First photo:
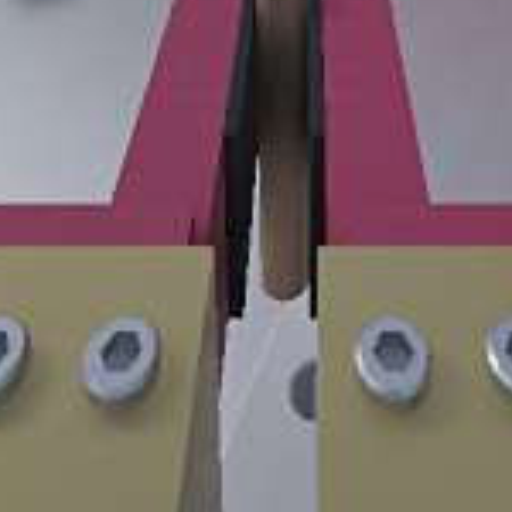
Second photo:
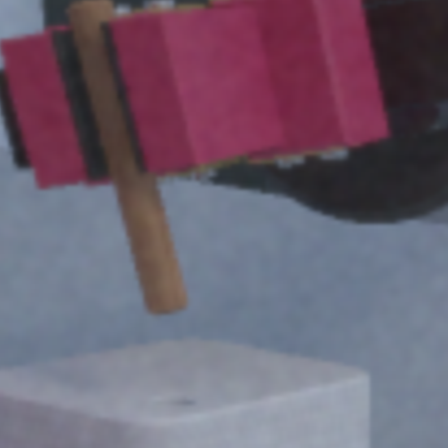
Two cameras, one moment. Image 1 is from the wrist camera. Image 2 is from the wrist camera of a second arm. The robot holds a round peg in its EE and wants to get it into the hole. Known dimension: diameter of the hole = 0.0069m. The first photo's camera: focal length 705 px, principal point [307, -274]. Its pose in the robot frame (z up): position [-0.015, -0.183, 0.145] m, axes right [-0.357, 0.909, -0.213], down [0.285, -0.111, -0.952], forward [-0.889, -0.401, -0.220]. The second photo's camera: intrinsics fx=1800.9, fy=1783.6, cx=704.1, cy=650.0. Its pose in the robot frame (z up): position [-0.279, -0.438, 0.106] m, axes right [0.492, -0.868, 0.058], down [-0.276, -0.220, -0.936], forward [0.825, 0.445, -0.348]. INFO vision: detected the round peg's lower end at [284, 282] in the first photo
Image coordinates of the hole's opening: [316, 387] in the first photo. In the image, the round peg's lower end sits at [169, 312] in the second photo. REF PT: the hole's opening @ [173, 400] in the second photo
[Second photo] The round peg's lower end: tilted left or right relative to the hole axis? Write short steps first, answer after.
Lower end at [169, 312]
30 mm back along its center line: [117, 113]
If it were straight, that would be at [159, 111]
The difference has a component of 42.7 px left
At about 7.07 px/mm, that's 42.7 / 7.07 = 6.0 mm
Its top leans asin(6.0 / 30) = 12° that way, so its lower end points right
Answer: Right

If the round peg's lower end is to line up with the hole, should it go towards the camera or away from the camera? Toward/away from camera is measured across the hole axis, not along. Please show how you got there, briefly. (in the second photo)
The second photo: lower end at [169, 312], hole at [173, 400]
The first photo: lower end at [284, 282], hole at [316, 387]
Let g be the gap along the axis, d the offset away from the second photo's camera, and s the offset to the right in the second photo
s ≈ -0.1 mm
In the second photo it looks 13.5 mm out along the axis: 0.97 g + 0.22 d = 13.5
In the first photo it looks 11.1 mm out along the axis: 0.58 g - 0.81 d - 0.1 s = 11.1
Solving: g = 14.6 mm, d = -3.2 mm
Answer: Away

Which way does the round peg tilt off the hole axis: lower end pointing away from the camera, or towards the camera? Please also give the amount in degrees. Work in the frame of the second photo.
Towards, 4 deg
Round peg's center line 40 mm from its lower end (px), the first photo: [282, 15]
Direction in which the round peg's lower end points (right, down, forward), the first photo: [0.00, 0.98, 0.21]
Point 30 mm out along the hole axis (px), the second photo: [165, 208]
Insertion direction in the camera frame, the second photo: [-0.06, 0.94, 0.35]
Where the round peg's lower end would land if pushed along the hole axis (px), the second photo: [173, 404]
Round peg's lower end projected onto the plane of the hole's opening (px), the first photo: [307, 364]
